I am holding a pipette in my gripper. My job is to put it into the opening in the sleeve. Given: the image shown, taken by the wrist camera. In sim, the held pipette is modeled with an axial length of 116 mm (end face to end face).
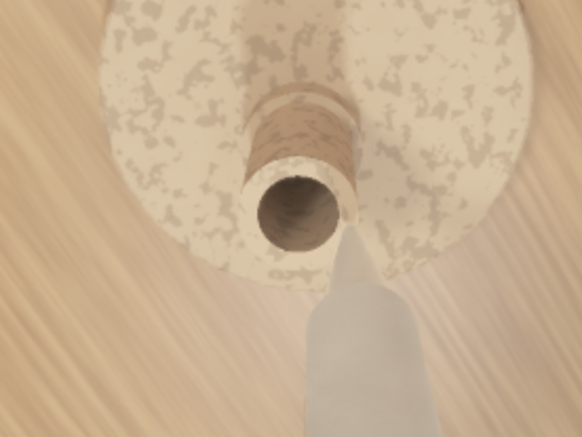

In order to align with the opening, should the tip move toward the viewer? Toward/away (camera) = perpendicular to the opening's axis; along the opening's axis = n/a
Yes
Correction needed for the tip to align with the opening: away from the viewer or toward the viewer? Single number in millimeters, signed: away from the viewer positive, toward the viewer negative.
-2
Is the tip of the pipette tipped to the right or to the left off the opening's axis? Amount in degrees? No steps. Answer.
Left, 1°
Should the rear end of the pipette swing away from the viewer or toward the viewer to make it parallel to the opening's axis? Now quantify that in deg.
0°
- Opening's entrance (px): (298, 214)
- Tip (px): (350, 231)
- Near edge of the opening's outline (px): (297, 175)
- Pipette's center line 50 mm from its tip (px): (367, 384)
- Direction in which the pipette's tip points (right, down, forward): [-0.12, -0.27, 0.96]
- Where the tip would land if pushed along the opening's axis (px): (349, 225)
